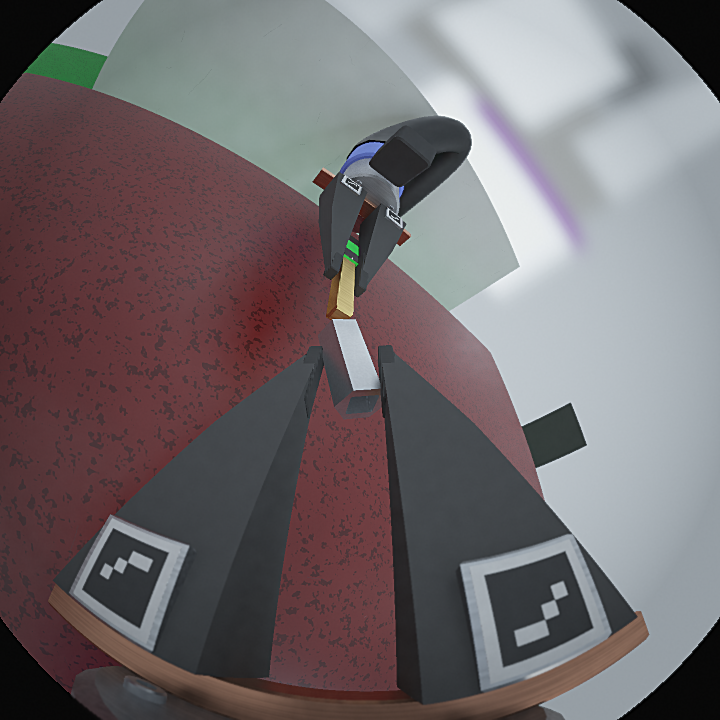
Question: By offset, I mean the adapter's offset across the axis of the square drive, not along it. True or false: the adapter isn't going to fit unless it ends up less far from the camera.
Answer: False
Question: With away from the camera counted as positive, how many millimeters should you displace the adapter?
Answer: 2.3 mm
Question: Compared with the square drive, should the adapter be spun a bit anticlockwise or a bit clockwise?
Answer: clockwise
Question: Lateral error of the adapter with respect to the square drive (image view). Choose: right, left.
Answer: Right
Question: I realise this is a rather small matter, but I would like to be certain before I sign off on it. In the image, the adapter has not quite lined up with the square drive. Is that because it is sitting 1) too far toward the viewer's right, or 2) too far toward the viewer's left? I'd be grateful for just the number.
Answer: 1
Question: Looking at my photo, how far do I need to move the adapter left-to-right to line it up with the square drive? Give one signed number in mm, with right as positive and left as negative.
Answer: -1.2 mm
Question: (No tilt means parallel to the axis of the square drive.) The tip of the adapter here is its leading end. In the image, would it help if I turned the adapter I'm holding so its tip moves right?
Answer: Yes
